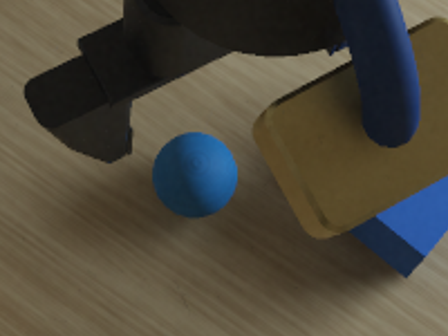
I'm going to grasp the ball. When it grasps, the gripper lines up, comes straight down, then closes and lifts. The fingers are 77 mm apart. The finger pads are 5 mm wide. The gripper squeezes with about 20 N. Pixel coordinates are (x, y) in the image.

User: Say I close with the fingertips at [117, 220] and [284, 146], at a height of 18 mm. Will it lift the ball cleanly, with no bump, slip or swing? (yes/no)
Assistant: yes
